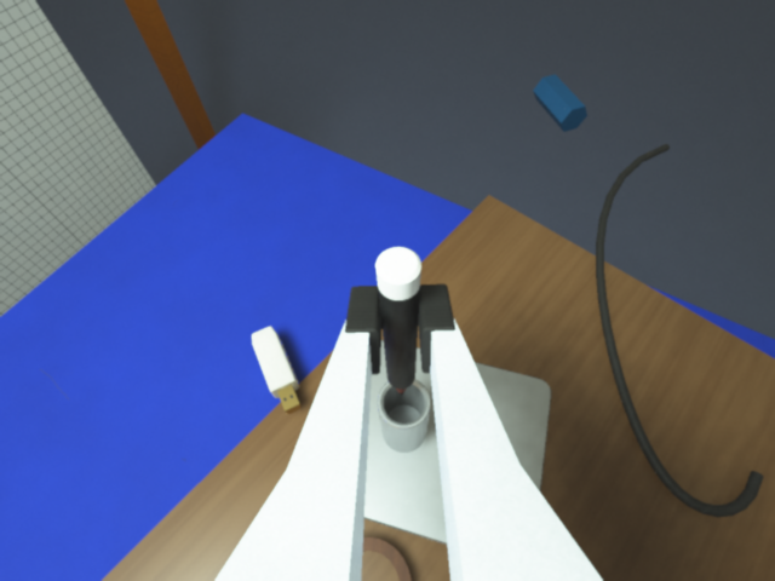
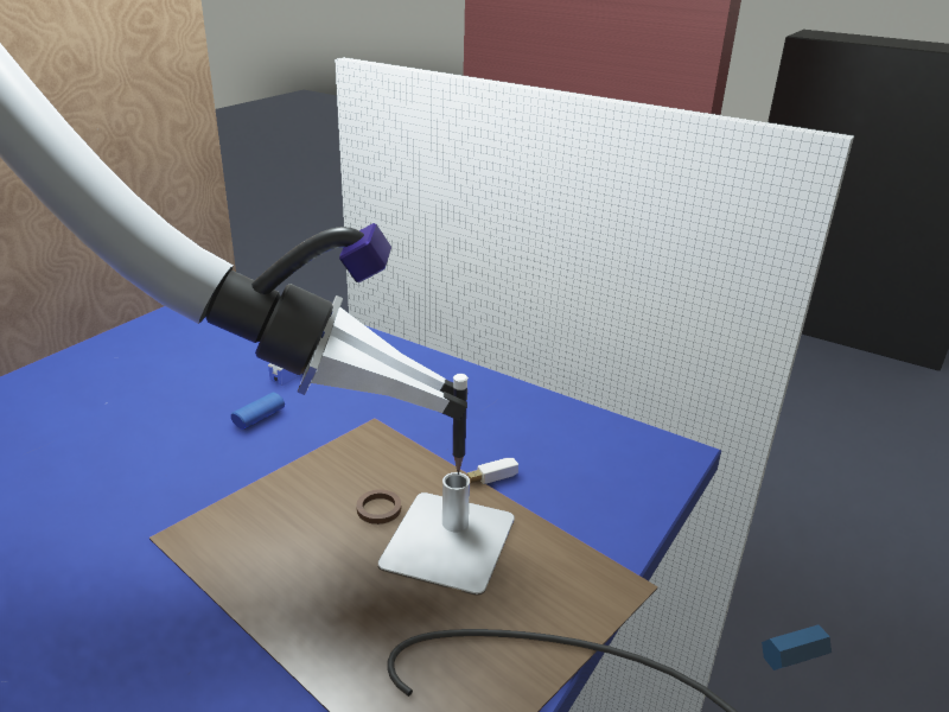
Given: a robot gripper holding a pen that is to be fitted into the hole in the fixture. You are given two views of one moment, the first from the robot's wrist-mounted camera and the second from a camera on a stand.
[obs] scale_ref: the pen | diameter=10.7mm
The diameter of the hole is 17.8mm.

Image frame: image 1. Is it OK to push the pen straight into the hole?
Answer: Yes. It's lined up and straight, so push it straight in.
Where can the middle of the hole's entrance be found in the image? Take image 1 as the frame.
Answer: [403, 401]
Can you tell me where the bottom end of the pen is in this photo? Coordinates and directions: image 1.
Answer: [401, 393]
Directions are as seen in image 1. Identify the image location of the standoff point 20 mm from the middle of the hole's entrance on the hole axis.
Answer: [403, 385]
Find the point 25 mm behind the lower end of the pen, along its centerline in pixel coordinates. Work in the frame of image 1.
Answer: [401, 371]
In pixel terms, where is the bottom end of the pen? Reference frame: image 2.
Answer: [458, 474]
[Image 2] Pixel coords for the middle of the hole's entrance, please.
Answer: [456, 480]
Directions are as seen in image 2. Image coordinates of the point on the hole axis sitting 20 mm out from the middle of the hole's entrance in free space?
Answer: [456, 461]
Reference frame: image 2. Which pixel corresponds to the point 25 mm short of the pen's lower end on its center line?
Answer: [458, 449]
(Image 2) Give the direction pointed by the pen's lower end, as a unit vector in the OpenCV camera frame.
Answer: [-0.03, 0.87, 0.49]
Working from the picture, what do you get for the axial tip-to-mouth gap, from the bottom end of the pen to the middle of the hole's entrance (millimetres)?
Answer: 6.3
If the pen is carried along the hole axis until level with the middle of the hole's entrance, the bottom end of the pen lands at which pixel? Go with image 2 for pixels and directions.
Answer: [458, 480]
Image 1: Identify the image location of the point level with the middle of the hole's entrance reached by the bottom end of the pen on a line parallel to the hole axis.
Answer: [401, 398]
